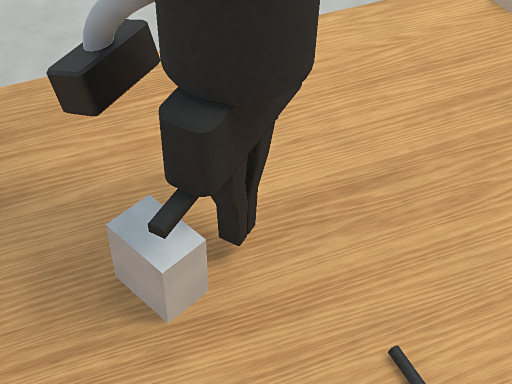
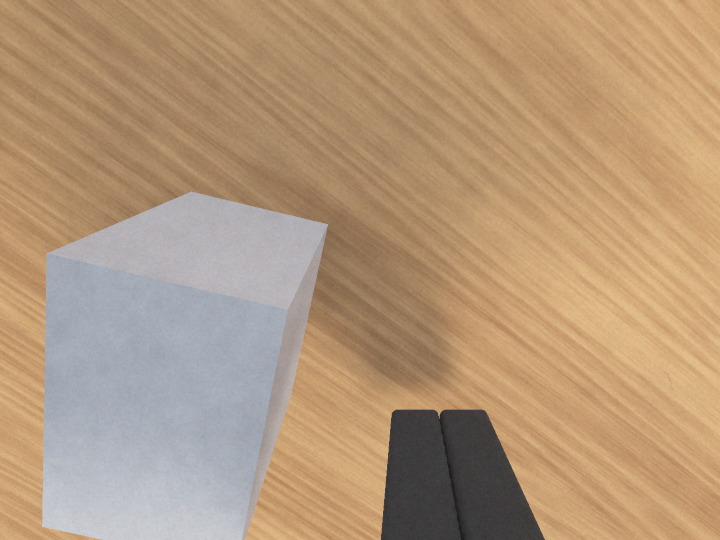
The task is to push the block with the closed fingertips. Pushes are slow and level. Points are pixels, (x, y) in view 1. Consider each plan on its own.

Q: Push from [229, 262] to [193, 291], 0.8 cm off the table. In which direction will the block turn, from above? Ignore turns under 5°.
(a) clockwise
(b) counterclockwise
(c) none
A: a

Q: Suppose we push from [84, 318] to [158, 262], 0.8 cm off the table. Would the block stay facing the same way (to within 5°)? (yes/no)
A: no
